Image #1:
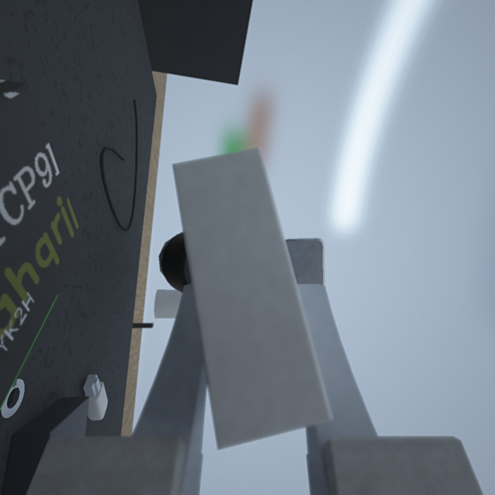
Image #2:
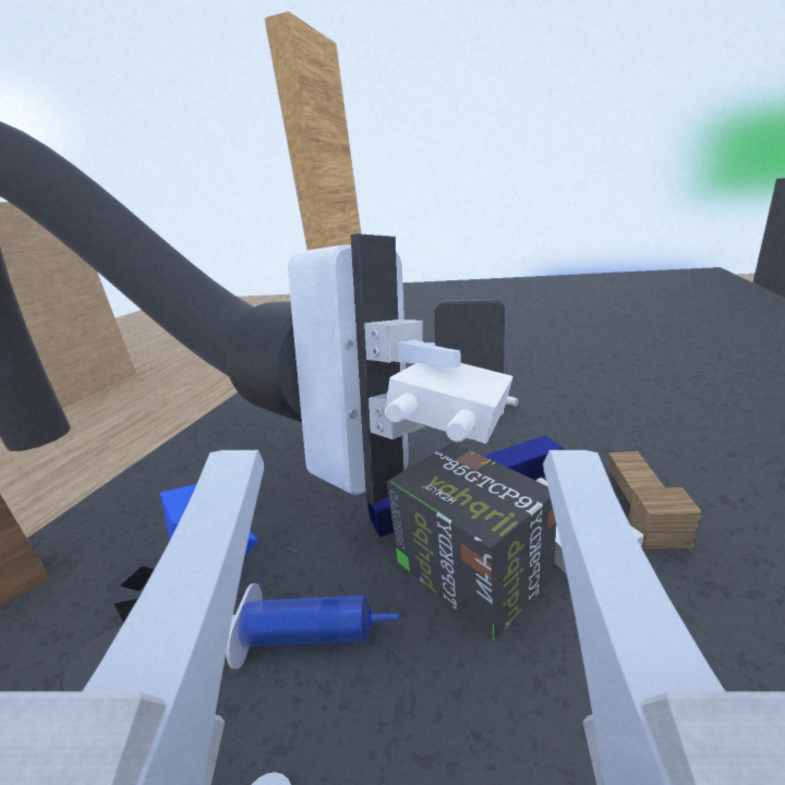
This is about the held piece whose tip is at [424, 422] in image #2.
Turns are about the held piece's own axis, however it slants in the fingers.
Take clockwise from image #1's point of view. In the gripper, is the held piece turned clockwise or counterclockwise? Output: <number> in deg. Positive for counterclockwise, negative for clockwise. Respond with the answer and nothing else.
12.6
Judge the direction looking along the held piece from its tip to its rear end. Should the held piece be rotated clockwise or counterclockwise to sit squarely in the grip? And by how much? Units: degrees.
12.6° counterclockwise
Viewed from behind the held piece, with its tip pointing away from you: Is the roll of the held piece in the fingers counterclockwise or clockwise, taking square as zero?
counterclockwise
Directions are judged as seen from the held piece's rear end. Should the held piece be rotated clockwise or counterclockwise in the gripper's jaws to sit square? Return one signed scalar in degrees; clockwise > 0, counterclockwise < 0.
12.6
